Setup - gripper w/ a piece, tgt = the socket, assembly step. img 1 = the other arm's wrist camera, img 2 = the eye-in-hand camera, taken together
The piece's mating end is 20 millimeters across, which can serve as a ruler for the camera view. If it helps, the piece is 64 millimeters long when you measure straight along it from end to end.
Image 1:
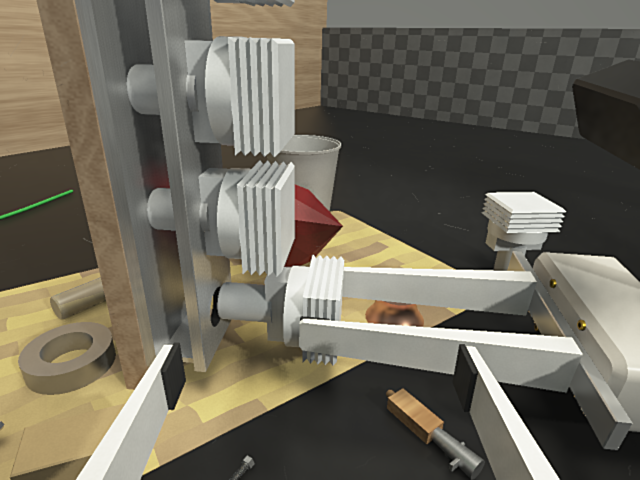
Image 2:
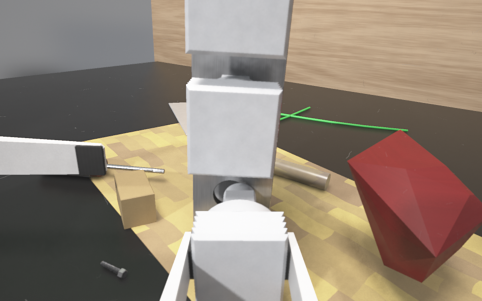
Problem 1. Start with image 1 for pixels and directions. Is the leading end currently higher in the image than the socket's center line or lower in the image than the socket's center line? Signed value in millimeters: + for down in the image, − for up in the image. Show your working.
Leading end at (223, 300), socket at (217, 306)
Gap along the axis ≈ 1.5 mm
Pushed straight in, it lands at (220, 299)
Its miss has a component of 7.1 px up in the image
Scale that way ≈ 1.88 px/mm
Offset = 7.1 / 1.88 = 3.8 mm
Answer: -3.8

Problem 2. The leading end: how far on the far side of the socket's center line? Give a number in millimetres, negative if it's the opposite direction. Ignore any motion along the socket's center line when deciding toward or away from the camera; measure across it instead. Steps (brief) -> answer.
Image 1: leading end at (223, 300), socket at (217, 306)
Image 2: leading end at (239, 196), socket at (229, 194)
Let g be the gap along the axis, d the offset away from image 1's camera, and s the offset downward in image 1
s ≈ -3.8 mm
In image 1 it looks 2.9 mm out along the axis: 0.95 g + 0.3 d = 2.9
In image 2 it looks 6.2 mm across the axis (right is positive): 0.82 d - 0.57 s = 6.2
Solving: g = 1.5 mm, d = 4.9 mm
Answer: +4.9

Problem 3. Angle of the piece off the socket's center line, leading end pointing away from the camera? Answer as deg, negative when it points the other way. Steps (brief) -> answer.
If it were straight, the piece would be seen about 73° from end-on
It's seen about 73° from end-on
Its back end leans 73 - 73 = 0°
Answer: 0
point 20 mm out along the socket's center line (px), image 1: (253, 309)
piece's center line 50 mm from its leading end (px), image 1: (314, 307)
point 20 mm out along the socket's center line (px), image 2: (228, 213)
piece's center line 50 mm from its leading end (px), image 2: (239, 252)
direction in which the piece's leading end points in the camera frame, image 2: [0.00, -0.41, 0.91]
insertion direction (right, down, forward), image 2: [0.00, -0.41, 0.91]
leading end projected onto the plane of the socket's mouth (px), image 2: (239, 195)

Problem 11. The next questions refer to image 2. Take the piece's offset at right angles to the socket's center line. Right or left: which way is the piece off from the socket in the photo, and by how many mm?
Right, 6.2 mm
